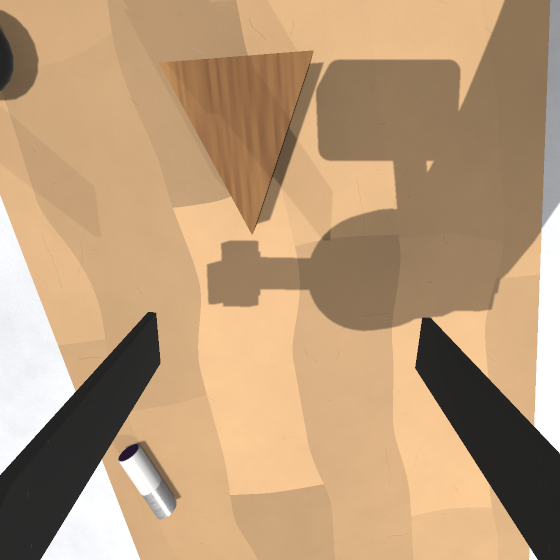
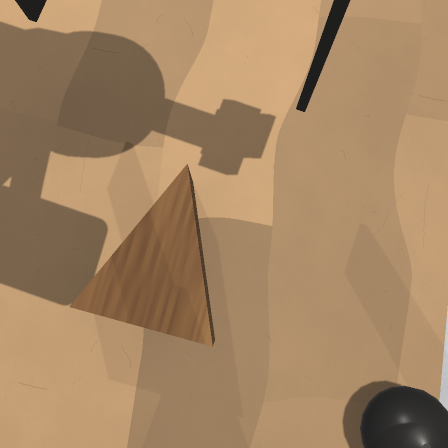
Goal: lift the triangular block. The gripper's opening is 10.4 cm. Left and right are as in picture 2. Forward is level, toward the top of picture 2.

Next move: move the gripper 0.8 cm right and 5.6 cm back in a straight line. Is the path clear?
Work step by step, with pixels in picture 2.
Path of the gripper's tip: (174, 39) to (193, 182)
Height above the table: 6.0 cm to 6.0 cm
Nothing is in the way.
Answer: Yes.
